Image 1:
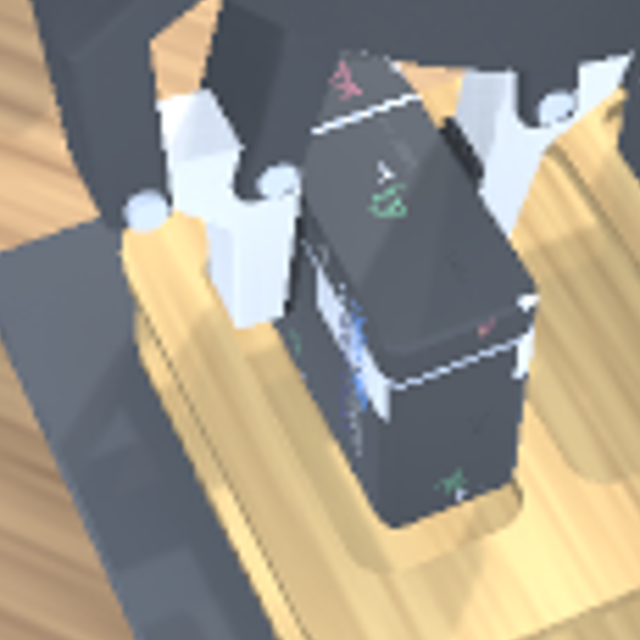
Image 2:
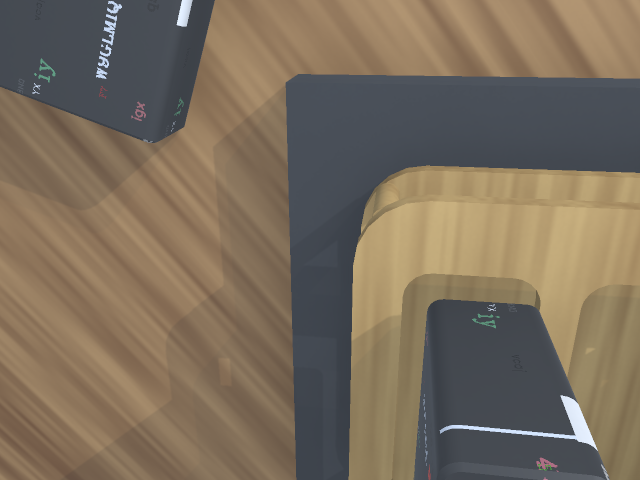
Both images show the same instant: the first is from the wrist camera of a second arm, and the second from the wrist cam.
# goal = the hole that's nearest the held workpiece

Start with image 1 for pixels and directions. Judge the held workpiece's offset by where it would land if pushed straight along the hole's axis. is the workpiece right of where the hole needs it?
yes
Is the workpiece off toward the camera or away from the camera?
away from the camera
